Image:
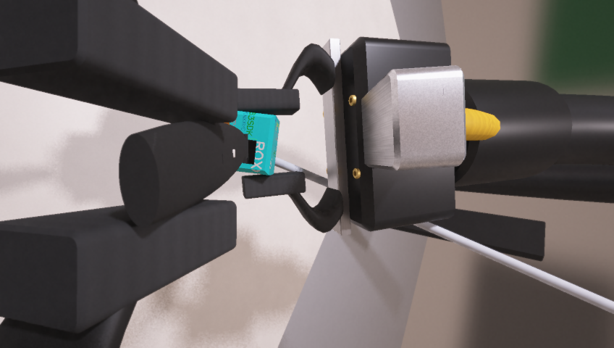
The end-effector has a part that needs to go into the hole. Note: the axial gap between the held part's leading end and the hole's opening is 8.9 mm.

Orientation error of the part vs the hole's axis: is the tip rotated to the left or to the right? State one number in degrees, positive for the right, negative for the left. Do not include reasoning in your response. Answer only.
-7
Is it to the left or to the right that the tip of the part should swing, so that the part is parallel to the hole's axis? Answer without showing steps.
right
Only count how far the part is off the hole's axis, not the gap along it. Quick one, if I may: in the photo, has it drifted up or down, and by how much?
Up, 1.9 mm
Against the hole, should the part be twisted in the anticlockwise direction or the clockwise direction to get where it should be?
clockwise
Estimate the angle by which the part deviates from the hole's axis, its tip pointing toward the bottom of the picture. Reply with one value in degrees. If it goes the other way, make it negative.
-9
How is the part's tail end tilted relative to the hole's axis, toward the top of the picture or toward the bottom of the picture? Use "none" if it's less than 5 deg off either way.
down
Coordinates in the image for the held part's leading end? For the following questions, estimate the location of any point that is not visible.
(243, 145)
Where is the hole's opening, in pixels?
(249, 151)
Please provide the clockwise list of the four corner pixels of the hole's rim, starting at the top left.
(245, 139), (256, 140), (254, 164), (242, 163)
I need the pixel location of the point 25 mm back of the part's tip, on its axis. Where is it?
(231, 149)
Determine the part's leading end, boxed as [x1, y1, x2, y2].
[238, 134, 248, 156]
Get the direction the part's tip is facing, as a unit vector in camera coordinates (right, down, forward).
[-0.09, -0.16, 0.98]
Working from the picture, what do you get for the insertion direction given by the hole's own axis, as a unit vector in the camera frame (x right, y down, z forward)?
[0.02, -0.01, 1.00]
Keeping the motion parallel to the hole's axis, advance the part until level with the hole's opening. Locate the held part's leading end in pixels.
(249, 147)
